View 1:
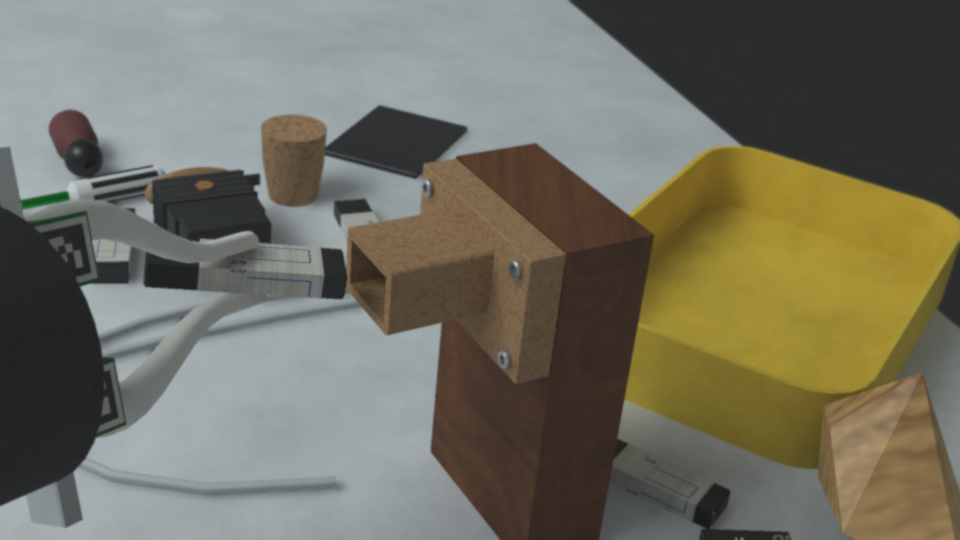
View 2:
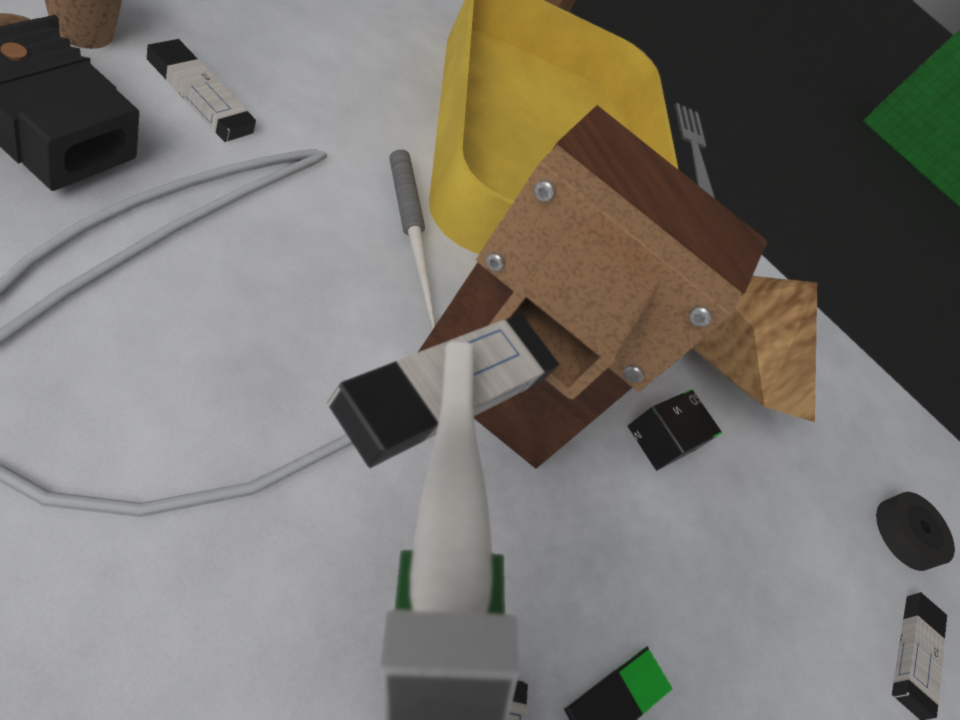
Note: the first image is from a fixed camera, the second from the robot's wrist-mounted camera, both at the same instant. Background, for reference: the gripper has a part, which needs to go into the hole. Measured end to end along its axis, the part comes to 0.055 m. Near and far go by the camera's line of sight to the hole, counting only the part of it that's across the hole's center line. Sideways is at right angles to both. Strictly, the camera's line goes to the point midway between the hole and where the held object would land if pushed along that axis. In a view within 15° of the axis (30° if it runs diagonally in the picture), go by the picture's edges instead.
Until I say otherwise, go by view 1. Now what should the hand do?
Tilt the part's back end 15° toward the bottom of the picture and 13° to the near side, pivoting on its tip. Shift the part 3.2 mm toward the bottom of the picture. Then guide it straight in.
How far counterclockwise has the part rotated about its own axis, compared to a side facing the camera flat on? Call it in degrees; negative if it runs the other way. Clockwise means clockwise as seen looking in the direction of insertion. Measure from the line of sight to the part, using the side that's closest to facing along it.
-31
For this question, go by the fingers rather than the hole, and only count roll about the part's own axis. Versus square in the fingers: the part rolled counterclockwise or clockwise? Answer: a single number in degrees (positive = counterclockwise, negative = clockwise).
-23
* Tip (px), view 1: (343, 274)
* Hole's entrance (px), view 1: (367, 281)
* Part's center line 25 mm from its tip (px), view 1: (254, 268)
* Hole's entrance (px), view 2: (547, 343)
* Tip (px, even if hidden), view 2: (533, 346)
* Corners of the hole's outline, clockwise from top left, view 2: (526, 296), (600, 357), (568, 387), (498, 331)
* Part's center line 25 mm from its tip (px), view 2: (461, 378)
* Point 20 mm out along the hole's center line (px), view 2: (511, 393)
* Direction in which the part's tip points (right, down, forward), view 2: [0.67, -0.28, 0.69]
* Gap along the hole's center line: 6.3 mm
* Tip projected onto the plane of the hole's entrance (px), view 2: (544, 332)
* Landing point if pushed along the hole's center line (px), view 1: (363, 270)
